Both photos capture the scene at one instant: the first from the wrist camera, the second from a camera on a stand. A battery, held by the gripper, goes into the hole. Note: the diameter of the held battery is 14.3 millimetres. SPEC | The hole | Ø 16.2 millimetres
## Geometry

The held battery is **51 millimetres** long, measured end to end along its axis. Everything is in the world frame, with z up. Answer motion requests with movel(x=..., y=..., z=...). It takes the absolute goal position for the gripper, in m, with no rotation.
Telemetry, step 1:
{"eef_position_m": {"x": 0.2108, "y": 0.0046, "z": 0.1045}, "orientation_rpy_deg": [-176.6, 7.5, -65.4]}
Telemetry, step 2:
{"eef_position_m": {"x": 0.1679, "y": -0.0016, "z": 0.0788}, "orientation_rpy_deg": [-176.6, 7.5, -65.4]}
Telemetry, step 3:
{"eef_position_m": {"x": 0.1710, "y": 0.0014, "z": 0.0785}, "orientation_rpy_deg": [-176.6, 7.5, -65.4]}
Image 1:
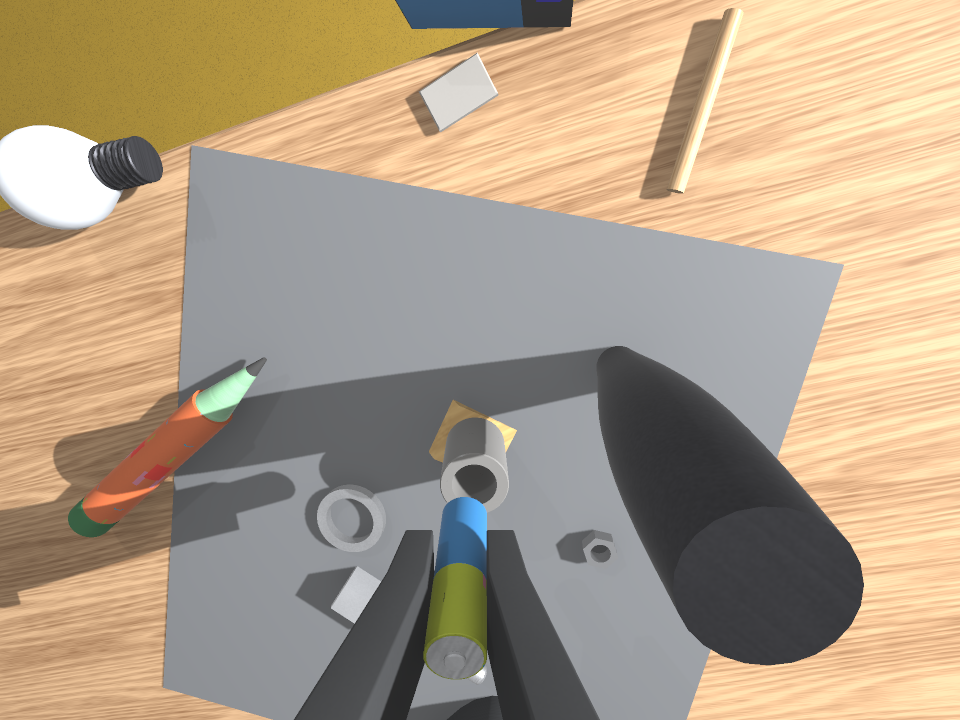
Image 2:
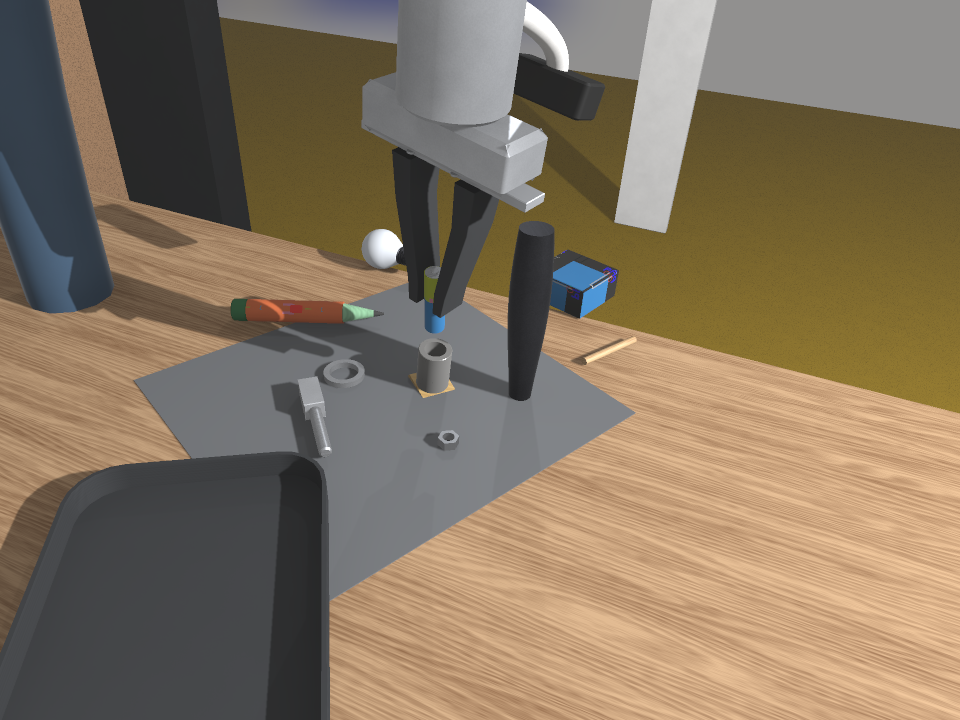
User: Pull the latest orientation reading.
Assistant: [-176.6, 7.5, -65.4]
